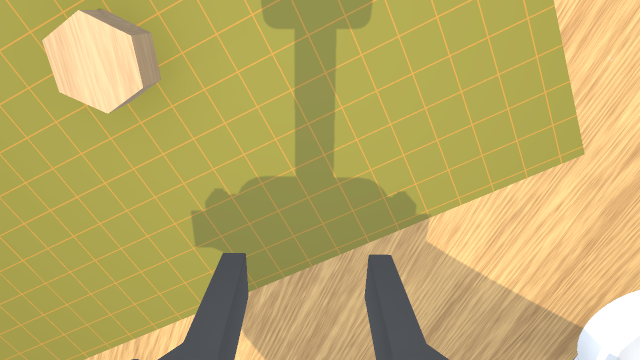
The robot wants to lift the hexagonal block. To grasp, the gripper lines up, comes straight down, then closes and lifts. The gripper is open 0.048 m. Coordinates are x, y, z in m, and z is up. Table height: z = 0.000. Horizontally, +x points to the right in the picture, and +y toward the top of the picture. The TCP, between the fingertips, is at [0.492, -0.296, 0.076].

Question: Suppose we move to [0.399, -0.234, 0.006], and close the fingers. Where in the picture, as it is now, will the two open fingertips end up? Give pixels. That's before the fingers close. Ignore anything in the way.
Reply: [71, 87] and [169, 89]

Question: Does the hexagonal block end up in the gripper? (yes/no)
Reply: yes

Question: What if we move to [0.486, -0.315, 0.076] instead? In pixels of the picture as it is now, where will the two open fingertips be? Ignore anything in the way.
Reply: [235, 311] and [348, 312]

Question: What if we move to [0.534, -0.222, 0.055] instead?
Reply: [354, 78] and [480, 81]

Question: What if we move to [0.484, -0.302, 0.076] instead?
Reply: [229, 287] and [346, 288]

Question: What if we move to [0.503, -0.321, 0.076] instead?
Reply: [277, 321] and [388, 321]

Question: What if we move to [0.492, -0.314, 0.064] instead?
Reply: [254, 290] and [361, 291]

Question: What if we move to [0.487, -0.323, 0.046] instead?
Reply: [250, 280] and [345, 281]

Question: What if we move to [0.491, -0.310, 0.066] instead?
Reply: [250, 286] and [359, 287]
